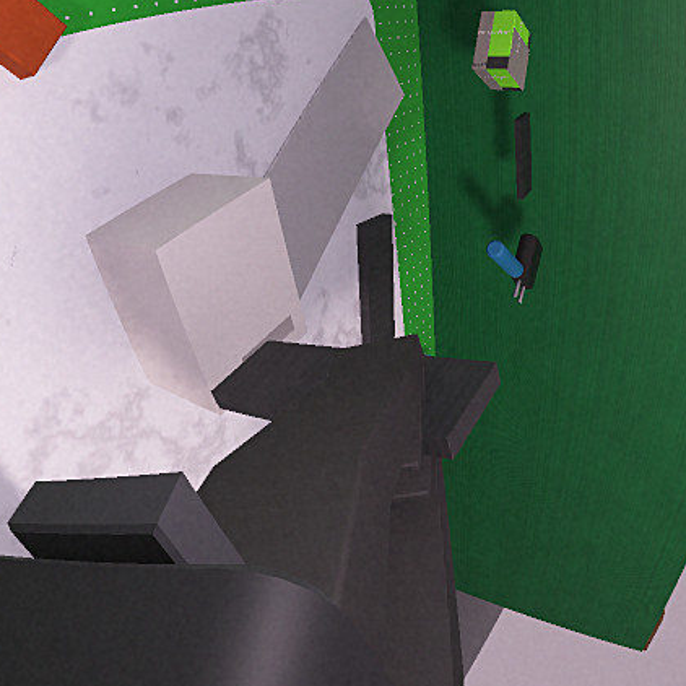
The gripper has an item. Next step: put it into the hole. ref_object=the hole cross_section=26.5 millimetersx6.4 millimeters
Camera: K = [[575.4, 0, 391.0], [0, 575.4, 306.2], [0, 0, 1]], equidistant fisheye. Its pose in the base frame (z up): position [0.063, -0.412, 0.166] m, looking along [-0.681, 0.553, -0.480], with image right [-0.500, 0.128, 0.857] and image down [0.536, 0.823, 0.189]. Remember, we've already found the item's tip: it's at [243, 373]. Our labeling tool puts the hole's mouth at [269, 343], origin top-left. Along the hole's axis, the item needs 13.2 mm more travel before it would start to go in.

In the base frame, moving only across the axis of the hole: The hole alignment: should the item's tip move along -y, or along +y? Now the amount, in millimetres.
9.8 mm +y
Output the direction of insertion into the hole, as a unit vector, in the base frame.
[0.00, 0.00, -1.00]
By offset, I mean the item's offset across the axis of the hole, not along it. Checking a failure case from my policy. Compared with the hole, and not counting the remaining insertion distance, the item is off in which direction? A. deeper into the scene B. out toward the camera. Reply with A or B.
B
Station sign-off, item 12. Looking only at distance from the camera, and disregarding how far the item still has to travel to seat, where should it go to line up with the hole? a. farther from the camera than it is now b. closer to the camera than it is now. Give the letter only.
a
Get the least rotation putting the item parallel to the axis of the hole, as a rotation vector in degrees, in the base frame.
[-10, 0, 0]
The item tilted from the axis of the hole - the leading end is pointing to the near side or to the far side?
Far side
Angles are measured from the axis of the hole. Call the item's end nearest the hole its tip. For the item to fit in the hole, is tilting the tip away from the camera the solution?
No
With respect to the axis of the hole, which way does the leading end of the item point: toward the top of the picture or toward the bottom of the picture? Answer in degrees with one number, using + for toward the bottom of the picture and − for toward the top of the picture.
7.1
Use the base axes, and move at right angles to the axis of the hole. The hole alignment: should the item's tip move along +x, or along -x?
-x
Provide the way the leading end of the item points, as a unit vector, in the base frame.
[0.01, 0.18, -0.98]
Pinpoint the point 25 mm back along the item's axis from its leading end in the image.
[305, 383]
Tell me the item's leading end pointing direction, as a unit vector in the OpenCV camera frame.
[-0.82, -0.03, 0.57]
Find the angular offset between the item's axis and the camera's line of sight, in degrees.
41.4
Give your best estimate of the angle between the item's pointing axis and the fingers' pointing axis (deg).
63.7
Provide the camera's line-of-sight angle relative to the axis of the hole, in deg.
50.5
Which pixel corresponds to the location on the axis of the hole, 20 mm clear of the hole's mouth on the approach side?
[315, 357]
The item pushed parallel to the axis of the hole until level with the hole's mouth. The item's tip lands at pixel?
[214, 362]
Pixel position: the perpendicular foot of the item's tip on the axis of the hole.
[298, 352]
